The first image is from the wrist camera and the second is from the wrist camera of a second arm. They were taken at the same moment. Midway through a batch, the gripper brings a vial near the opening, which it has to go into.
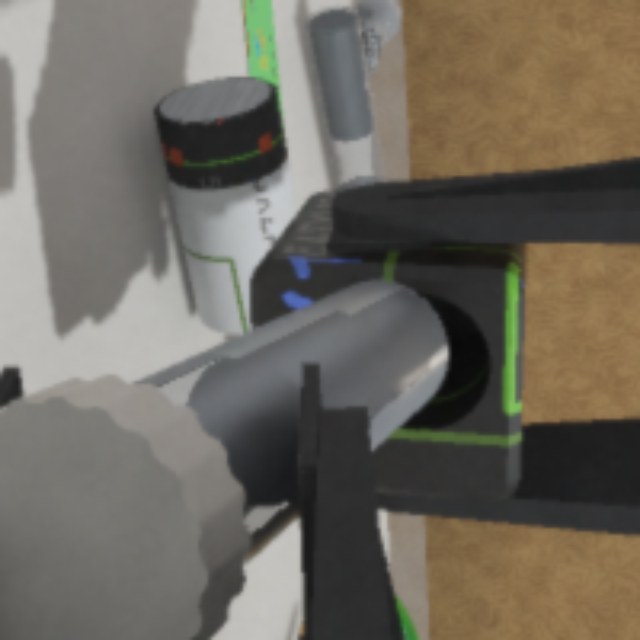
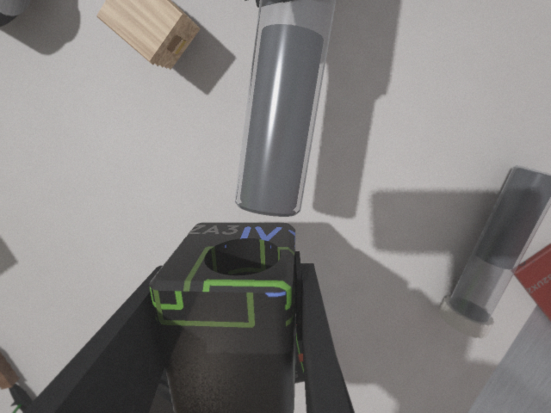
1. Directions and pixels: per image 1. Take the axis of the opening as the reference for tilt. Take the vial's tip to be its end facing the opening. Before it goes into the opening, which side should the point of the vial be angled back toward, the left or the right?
It should be angled back toward the left.
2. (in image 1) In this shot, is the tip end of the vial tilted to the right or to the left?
It's tilted to the right.
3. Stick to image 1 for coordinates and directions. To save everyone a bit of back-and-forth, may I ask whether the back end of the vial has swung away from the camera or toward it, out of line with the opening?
Toward
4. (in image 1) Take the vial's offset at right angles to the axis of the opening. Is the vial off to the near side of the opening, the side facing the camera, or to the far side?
near
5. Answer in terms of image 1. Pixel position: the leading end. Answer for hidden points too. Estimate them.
x=382, y=347
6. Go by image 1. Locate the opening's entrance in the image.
x=416, y=363
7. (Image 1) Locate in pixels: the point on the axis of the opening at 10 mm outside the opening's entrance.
x=409, y=390
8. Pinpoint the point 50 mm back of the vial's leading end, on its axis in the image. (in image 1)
x=226, y=448
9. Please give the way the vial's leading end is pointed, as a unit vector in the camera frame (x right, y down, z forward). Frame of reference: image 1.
[0.35, -0.06, 0.93]
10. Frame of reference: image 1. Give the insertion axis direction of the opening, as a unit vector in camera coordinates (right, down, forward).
[0.19, -0.23, 0.95]
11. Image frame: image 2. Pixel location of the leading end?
x=267, y=208
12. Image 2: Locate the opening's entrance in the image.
x=242, y=254
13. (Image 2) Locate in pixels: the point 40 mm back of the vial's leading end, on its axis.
x=290, y=50
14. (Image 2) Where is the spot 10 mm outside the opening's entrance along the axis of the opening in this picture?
x=240, y=221
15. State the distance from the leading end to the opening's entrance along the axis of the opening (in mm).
12.2 mm
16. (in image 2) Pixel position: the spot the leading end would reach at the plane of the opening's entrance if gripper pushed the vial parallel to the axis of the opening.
x=268, y=249
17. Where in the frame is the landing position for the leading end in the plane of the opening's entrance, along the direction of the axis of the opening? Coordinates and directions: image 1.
x=393, y=316
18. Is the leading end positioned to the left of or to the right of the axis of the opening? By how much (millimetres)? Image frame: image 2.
right, 7.2 mm
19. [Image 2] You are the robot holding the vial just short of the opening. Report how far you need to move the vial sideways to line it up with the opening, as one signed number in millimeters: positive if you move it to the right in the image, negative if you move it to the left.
-7.2 mm
